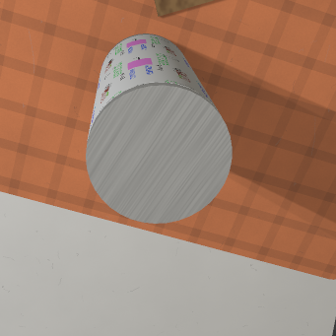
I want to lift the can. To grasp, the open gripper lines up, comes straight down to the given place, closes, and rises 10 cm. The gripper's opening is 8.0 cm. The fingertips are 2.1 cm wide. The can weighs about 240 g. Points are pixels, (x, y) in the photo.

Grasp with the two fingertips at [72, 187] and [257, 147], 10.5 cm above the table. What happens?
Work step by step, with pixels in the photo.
Way in: clear.
The fingers overlap it by 2.9 cm from their tips.
Width at the pads: 5.1 cm
Once gripped, the pads press on it about 10° from head-on.
Weight: about 240 g
Center of mass: [150, 110], 1.6 cm horizontally from the middle of where it's gripped
The pads can hold that.
Answer: It's held firmly, and lifts cleanly.
